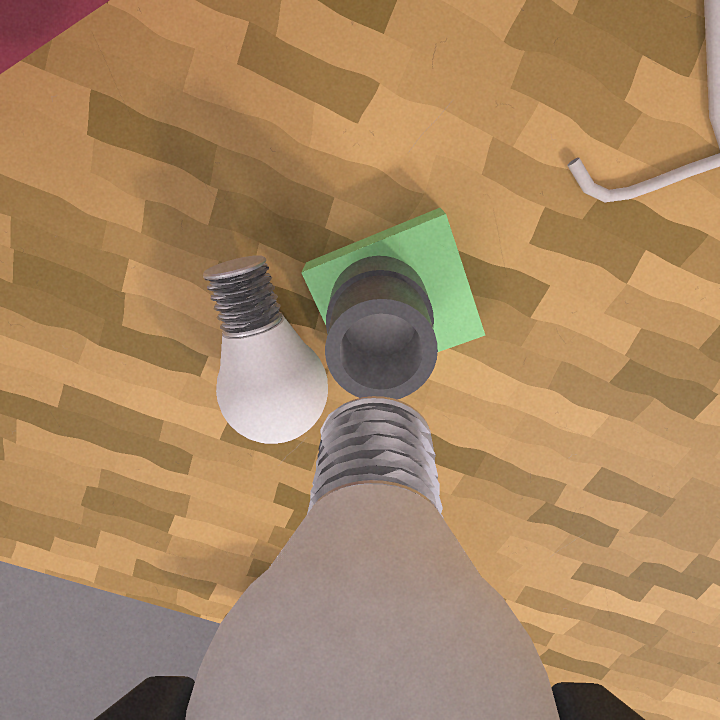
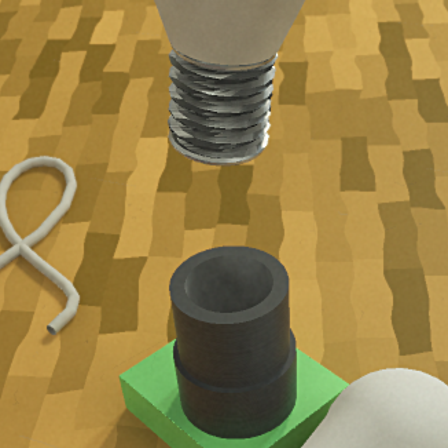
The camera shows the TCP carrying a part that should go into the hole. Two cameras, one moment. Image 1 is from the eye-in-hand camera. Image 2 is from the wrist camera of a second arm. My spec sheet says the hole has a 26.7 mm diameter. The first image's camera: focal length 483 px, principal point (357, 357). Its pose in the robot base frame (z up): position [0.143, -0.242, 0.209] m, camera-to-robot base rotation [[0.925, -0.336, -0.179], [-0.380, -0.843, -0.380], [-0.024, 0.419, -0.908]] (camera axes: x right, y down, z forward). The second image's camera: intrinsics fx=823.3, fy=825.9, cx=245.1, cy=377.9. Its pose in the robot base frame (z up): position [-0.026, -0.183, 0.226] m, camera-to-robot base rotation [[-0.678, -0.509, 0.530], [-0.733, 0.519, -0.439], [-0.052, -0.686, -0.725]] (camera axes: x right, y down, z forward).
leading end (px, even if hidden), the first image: (376, 437)
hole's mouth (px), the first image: (381, 352)
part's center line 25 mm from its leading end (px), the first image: (374, 528)
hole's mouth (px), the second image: (229, 282)
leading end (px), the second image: (217, 141)
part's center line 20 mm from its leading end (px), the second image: (222, 65)
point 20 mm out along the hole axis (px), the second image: (224, 228)
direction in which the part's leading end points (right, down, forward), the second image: [-0.09, 0.71, 0.70]
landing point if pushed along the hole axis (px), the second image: (229, 287)
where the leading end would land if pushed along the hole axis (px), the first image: (374, 351)
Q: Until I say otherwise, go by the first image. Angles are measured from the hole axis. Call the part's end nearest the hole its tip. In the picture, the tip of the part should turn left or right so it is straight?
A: left
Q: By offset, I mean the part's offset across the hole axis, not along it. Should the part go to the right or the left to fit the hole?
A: It should go to the right.
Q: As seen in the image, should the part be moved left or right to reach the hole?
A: Right
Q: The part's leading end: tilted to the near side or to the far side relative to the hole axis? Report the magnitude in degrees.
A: near side, 7.9 deg
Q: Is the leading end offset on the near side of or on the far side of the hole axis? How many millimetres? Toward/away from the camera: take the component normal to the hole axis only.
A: near side, 0.6 mm
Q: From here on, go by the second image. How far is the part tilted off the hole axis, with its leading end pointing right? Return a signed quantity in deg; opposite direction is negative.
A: -8.0
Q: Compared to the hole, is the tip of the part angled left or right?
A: Left.
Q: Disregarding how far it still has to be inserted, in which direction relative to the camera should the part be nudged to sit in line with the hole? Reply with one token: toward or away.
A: away
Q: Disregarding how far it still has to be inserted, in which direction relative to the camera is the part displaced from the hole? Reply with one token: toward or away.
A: toward
